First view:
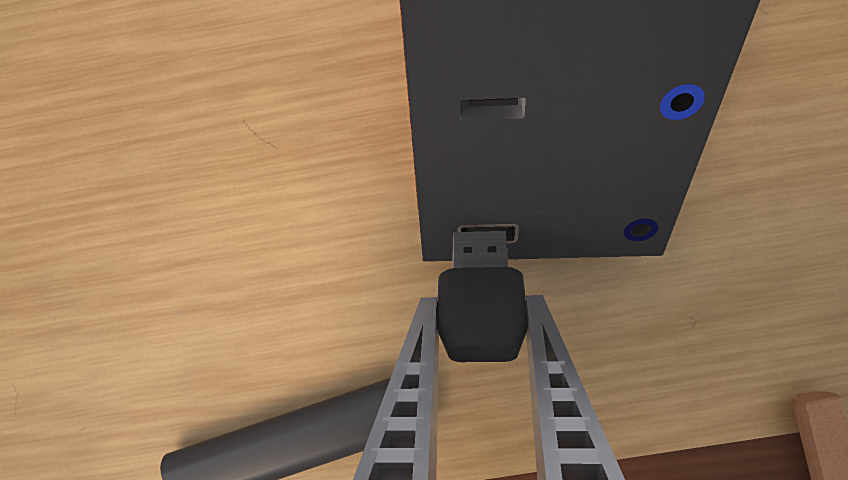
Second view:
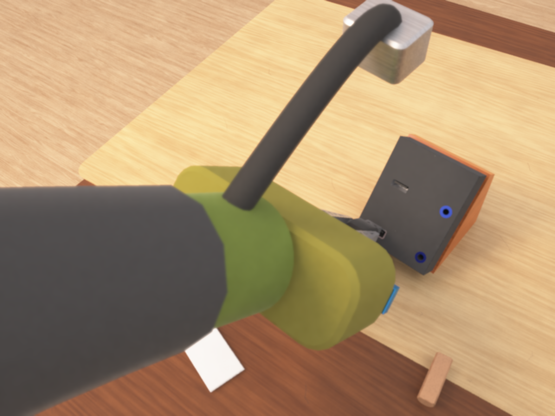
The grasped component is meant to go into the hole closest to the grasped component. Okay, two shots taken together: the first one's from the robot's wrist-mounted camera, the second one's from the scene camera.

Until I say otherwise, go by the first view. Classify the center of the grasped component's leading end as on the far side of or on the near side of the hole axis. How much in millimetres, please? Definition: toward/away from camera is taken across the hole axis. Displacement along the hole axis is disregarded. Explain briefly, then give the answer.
The first view: tip at [479, 237], hole at [487, 234]
The second view: tip at [373, 226], hole at [376, 230]
Let g be the gap along the axis, d the offset away from the first view's camera, and s the offset to the right in the first view
s ≈ -2.0 mm
In the first view it looks 0.6 mm out along the axis: 0.74 g + 0.67 d + 0.01 s = 0.6
In the second view it looks -3.2 mm across the axis (down is positive): 0.75 d + 0.66 s = -3.2
Solving: g = 3.1 mm, d = -2.5 mm
So: 2.5 mm to the near side

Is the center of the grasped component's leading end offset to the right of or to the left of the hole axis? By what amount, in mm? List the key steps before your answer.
Tip at [479, 237], hole at [487, 234]
Gap along the axis ≈ 3.1 mm
Pushed straight in, it lands at [478, 227]
Its miss has a component of 8.5 px left
Scale that way ≈ 4.3 px/mm
Offset = 8.5 / 4.3 = 2.0 mm
So: 2.0 mm left

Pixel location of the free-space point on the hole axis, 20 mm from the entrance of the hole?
[493, 303]

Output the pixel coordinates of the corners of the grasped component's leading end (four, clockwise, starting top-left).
[452, 231], [506, 229], [505, 243], [453, 244]

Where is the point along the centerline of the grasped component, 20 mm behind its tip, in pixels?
[481, 308]

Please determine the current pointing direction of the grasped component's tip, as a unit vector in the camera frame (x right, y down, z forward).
[0.04, -0.74, 0.67]

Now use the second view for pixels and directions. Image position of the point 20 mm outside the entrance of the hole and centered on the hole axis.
[365, 233]

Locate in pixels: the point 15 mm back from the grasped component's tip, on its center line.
[364, 228]

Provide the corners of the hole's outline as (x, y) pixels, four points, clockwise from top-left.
[370, 222], [385, 231], [382, 238], [367, 228]

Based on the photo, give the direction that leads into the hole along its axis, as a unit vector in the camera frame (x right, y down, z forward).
[0.55, -0.07, 0.83]

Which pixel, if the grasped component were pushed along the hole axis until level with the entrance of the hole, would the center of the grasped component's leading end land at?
[375, 225]
